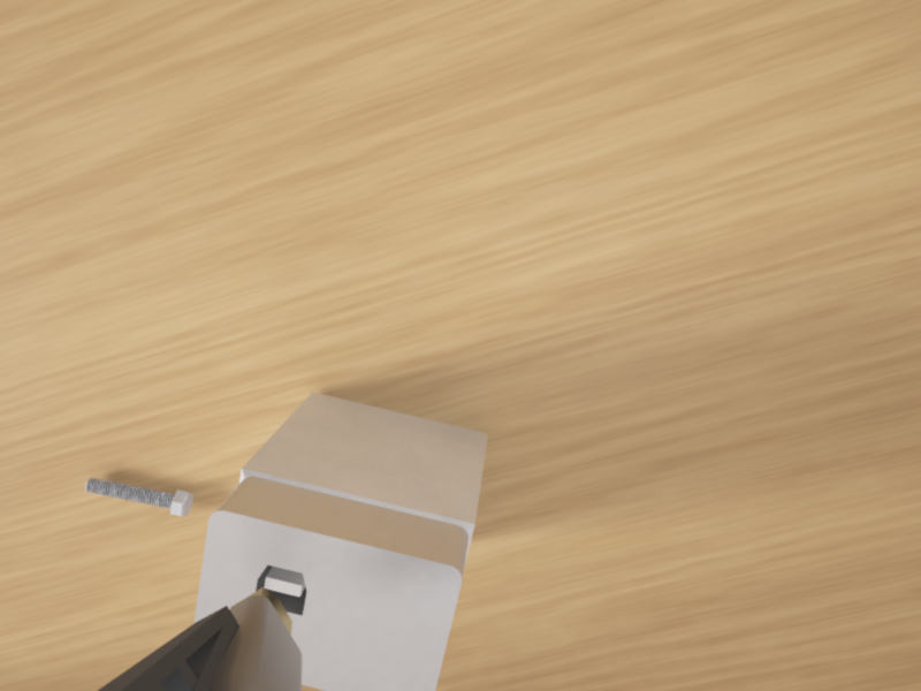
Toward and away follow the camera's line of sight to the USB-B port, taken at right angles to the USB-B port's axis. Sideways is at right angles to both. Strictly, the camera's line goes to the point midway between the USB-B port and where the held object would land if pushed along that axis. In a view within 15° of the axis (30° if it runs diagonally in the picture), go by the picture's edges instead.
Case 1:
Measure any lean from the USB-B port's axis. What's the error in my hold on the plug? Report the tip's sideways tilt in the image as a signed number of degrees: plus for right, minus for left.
-7°
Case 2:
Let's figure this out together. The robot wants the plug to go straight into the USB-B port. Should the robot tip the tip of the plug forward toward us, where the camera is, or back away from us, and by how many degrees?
Forward toward us, 19 degrees.
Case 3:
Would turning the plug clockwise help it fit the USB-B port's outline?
Yes.
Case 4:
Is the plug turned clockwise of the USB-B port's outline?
No.
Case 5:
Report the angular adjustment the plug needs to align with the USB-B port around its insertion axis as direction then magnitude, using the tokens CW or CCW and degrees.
CW 41
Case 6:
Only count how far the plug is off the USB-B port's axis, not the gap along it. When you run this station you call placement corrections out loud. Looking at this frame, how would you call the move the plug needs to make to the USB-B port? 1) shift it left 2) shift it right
2
